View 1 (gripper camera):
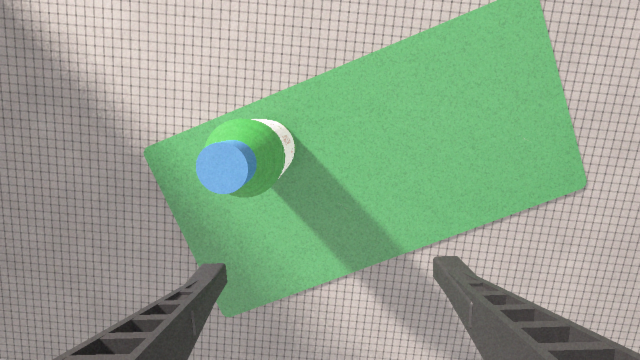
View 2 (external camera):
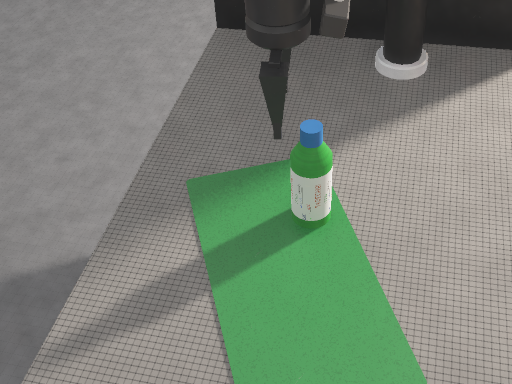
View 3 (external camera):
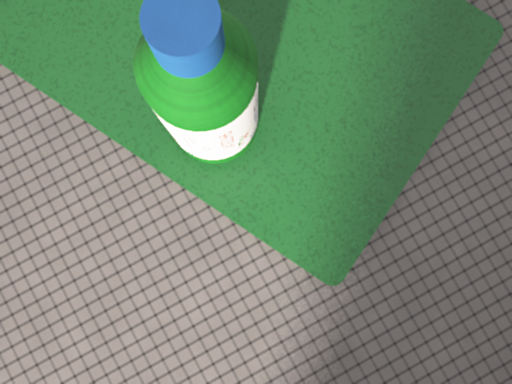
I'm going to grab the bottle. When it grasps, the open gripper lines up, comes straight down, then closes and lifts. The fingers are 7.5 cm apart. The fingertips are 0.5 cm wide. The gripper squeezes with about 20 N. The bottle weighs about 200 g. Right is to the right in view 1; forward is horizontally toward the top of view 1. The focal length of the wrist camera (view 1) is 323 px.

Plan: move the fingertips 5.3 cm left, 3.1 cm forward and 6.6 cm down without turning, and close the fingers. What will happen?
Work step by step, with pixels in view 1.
Open fingertips: [163, 165] and [298, 160]
Their height above the table: 14.7 cm
Way in: clear.
The fingers overlap it by 0.6 cm from their tips.
Width at the pads: 2.7 cm
Once gripped, the pads press on it head-on.
Weight: about 200 g
Center of mass: [255, 153], 0.2 cm horizontally from the middle of where it's gripped
The pads can hold that.
Answer: It's held firmly, and lifts cleanly.

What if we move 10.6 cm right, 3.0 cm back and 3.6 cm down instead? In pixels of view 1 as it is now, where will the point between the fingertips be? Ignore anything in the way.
[544, 295]

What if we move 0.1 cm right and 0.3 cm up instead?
[333, 273]
